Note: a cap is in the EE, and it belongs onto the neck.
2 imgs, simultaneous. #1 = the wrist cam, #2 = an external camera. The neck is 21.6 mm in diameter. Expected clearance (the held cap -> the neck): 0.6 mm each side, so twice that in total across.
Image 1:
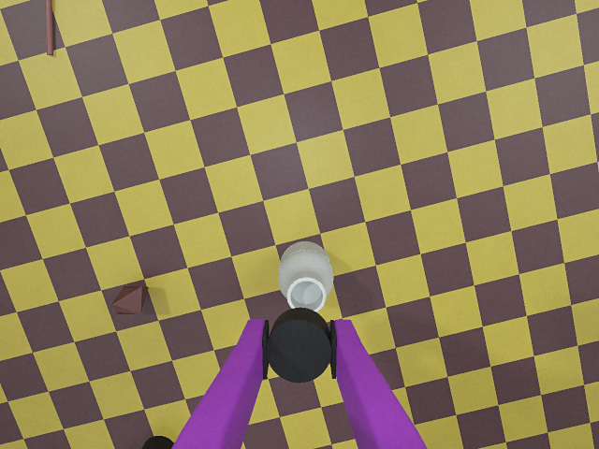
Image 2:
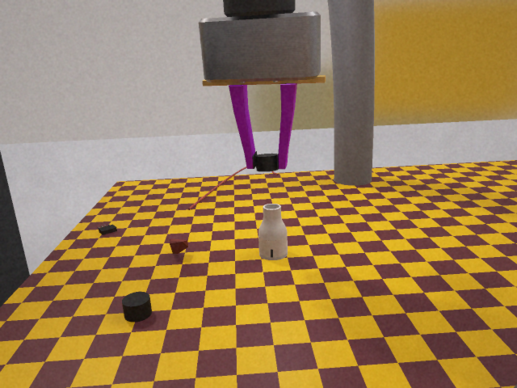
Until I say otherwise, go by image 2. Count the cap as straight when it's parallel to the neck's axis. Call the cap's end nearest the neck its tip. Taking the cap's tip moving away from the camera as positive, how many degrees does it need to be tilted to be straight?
5°

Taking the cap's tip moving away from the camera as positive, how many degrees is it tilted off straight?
-5°

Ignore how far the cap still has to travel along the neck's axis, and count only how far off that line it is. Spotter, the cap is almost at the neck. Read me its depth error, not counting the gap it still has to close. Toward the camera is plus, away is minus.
+1.3 mm
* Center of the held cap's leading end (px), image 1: (300, 336)
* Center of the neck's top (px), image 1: (306, 296)
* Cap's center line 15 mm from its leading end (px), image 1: (298, 349)
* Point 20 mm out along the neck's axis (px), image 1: (307, 310)
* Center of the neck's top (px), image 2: (271, 206)
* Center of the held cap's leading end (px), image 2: (267, 169)
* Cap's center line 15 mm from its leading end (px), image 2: (266, 156)
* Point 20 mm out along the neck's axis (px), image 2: (271, 190)
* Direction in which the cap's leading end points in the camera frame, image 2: [0.07, 0.97, 0.22]
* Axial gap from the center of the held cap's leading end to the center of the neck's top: 45.4 mm
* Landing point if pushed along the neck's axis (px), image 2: (268, 206)
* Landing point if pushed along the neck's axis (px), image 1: (300, 300)

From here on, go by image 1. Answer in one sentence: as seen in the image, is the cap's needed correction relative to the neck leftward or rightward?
Its needed correction is rightward.

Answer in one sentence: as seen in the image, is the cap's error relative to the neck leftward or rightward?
Its error is leftward.
